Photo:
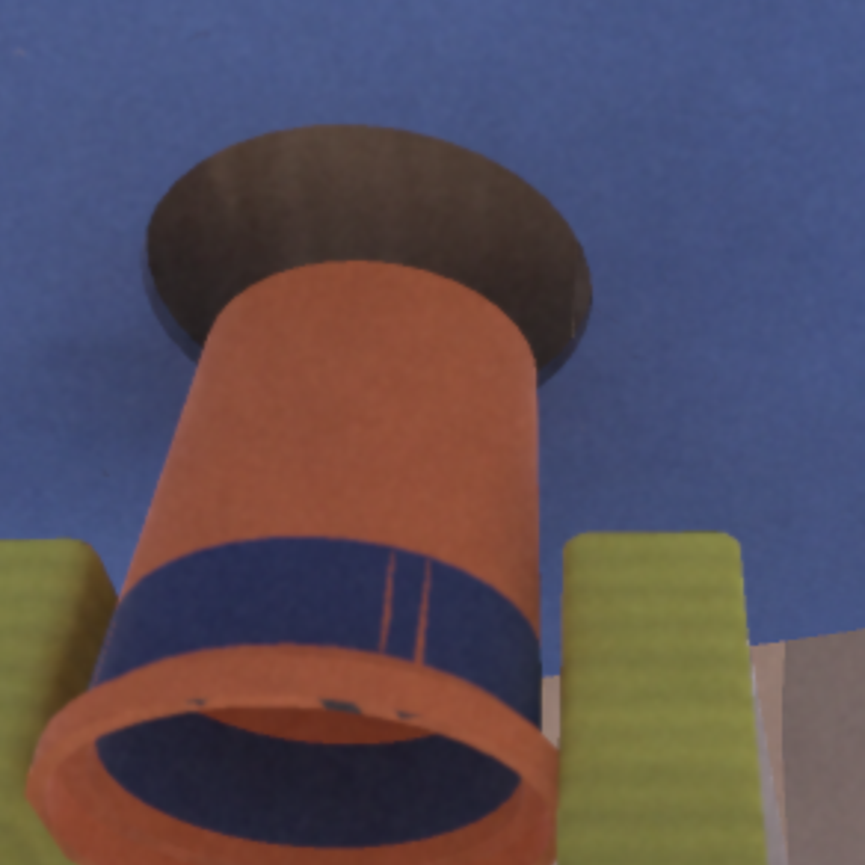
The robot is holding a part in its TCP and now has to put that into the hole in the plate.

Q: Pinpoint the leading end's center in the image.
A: [372, 374]
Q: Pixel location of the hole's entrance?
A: [369, 293]
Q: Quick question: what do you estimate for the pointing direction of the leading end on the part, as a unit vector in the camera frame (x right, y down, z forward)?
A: [-0.01, -0.66, 0.75]
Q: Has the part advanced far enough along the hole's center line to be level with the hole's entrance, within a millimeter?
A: yes
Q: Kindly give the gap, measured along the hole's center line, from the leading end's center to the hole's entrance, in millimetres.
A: 0 mm
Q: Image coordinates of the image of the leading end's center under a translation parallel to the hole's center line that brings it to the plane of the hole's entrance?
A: [372, 372]
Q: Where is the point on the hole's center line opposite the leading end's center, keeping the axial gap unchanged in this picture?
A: [369, 295]
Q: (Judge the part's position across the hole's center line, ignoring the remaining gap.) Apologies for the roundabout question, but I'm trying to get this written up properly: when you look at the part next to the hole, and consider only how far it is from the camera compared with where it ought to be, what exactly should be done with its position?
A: Move it closer to the camera
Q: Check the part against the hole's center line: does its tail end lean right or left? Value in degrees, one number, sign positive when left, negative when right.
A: 0
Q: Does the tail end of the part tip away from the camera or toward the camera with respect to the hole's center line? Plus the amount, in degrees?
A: 0°
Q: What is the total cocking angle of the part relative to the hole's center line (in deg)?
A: 0°
